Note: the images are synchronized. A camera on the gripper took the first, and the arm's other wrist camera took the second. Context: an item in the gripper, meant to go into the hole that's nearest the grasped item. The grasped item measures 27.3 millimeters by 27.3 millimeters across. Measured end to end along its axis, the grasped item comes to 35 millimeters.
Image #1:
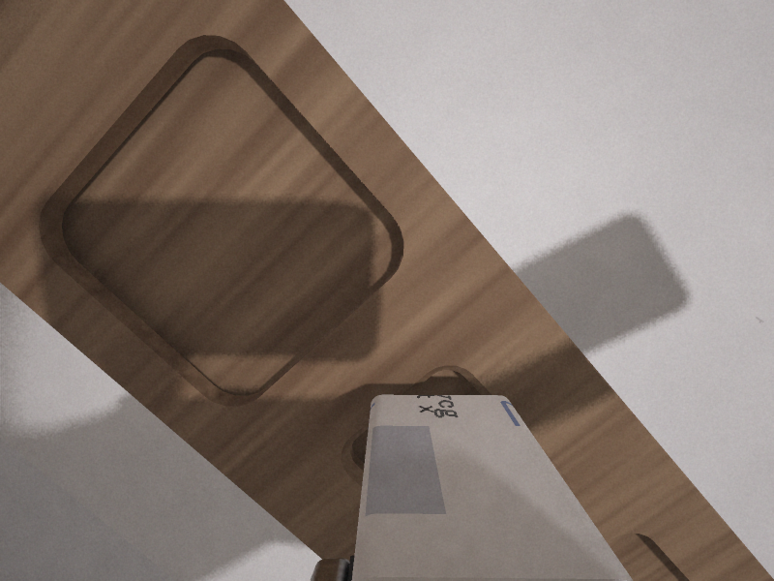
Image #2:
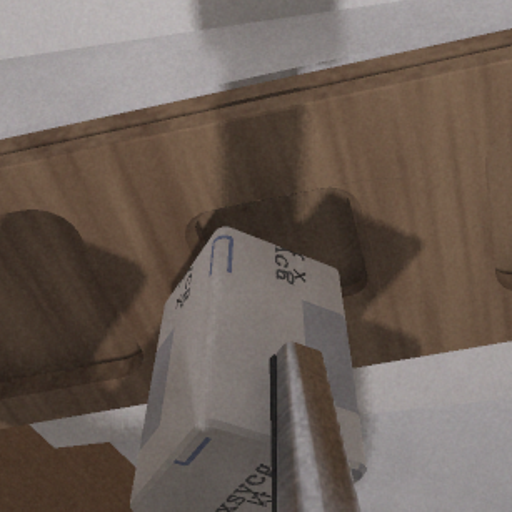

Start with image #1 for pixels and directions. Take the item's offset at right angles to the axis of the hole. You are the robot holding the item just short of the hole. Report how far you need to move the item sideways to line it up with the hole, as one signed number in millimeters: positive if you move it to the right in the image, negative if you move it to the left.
+0.7 mm

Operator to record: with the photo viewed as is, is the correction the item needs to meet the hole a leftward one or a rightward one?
Rightward

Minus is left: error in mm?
-0.7 mm

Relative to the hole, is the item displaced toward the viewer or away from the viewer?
Toward the viewer

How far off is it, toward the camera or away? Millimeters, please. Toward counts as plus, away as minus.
+7.5 mm
